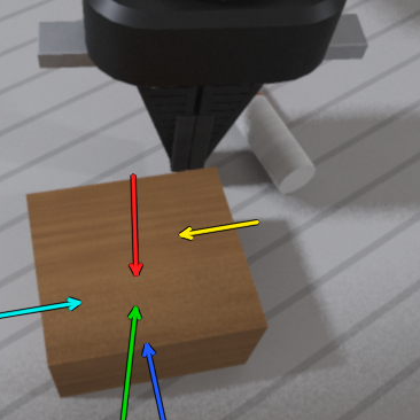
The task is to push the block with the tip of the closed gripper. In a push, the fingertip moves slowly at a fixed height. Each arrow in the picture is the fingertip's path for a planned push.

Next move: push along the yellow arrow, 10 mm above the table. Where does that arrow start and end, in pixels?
From (257, 222) to (181, 234)

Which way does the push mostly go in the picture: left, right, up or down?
left

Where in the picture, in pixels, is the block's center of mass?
(138, 281)

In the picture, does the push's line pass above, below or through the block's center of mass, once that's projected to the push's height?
Above it

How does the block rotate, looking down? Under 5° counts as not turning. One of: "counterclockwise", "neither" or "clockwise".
counterclockwise
